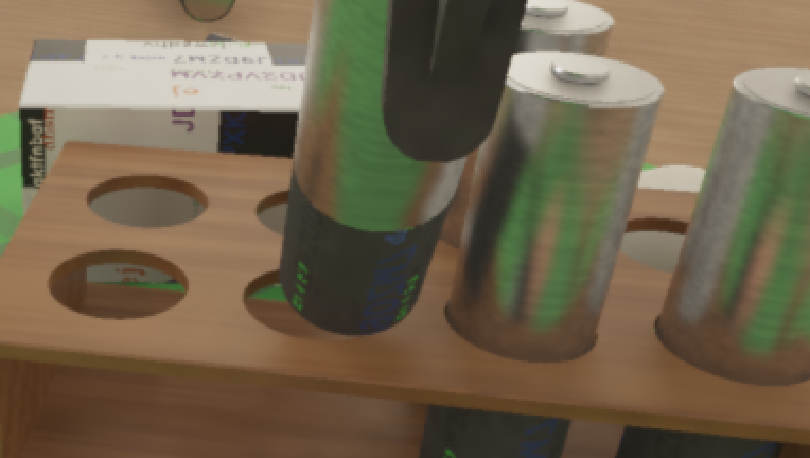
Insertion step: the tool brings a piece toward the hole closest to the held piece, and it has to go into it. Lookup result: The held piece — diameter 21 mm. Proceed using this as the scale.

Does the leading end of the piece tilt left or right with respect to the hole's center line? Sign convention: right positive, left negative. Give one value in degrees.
-2
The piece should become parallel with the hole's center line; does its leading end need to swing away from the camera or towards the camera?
Towards
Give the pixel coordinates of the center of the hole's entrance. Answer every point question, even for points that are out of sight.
(314, 301)
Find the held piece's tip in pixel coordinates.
(349, 276)
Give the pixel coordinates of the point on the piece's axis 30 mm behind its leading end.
(379, 147)
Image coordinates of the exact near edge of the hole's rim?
(308, 339)
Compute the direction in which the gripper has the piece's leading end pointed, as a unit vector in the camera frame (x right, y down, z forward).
[0.04, 0.51, 0.86]
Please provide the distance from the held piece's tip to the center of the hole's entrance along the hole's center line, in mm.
4.8 mm
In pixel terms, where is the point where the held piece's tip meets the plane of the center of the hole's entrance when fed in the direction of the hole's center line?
(345, 303)
